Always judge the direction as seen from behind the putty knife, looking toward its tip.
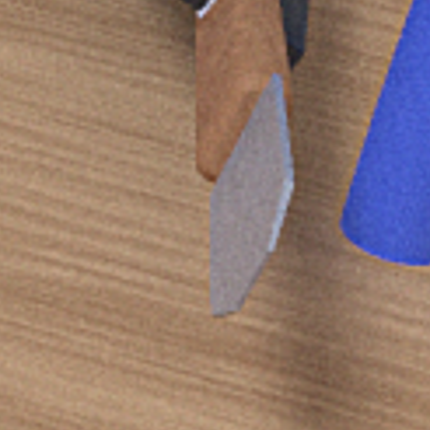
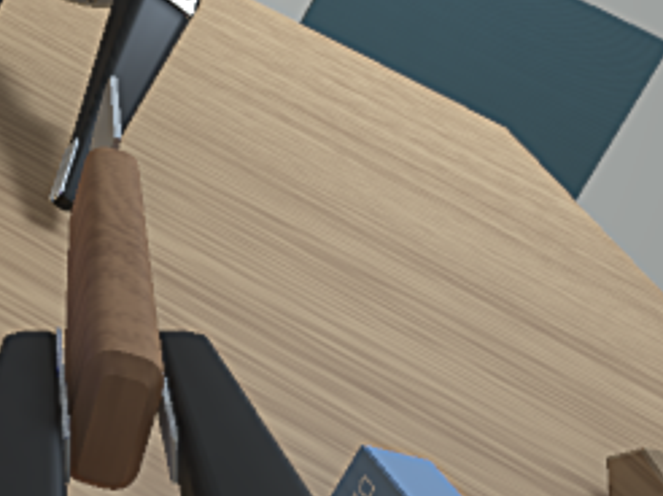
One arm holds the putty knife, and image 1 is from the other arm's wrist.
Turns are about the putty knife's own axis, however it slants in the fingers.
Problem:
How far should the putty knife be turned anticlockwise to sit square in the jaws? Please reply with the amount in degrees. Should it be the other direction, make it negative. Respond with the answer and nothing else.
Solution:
13.9
